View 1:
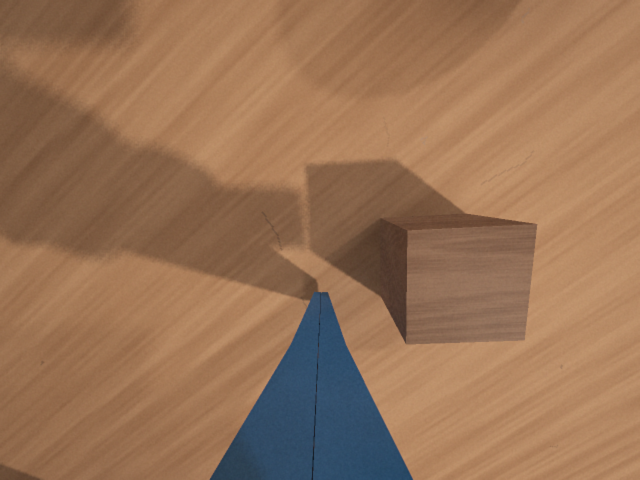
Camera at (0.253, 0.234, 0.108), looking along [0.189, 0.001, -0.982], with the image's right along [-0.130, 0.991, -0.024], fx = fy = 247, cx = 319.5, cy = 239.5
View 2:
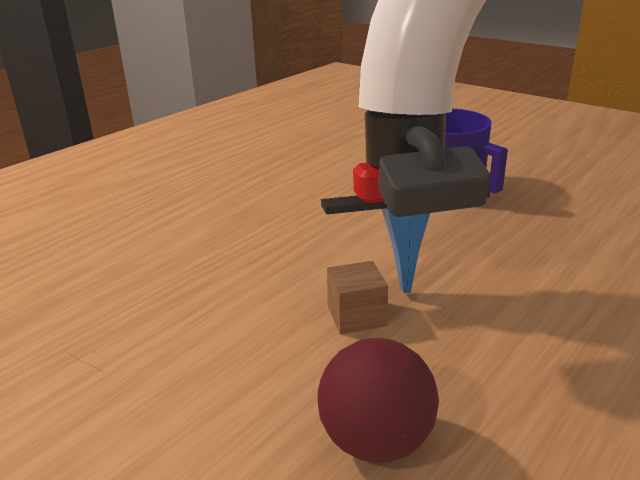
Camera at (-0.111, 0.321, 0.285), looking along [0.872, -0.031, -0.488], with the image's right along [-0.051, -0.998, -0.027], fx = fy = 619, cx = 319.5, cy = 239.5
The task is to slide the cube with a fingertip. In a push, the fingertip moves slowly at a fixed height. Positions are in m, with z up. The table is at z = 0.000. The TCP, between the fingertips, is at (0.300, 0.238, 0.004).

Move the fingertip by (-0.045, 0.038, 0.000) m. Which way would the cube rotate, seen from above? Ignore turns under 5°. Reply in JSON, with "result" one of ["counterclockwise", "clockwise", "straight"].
{"result": "clockwise"}

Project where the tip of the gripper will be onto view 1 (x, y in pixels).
(426, 210)
